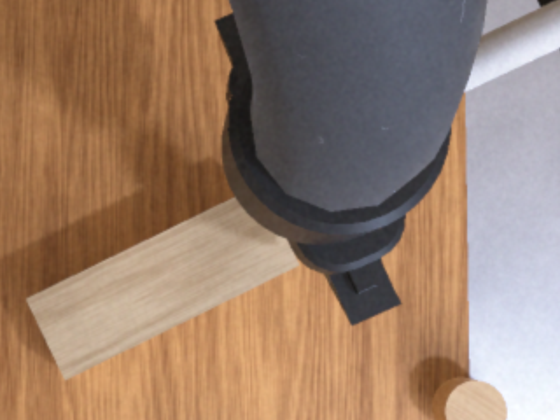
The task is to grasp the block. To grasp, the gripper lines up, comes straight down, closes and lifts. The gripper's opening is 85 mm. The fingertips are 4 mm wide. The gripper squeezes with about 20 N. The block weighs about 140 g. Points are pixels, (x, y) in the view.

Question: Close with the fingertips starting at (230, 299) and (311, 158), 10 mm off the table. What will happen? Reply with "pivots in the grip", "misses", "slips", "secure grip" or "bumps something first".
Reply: bumps something first
